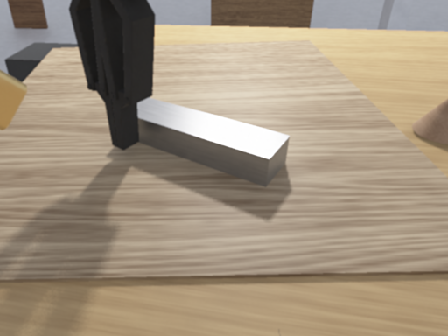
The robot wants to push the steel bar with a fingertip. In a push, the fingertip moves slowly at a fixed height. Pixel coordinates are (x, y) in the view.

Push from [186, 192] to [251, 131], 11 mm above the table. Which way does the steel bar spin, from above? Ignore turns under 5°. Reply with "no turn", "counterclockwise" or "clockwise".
counterclockwise
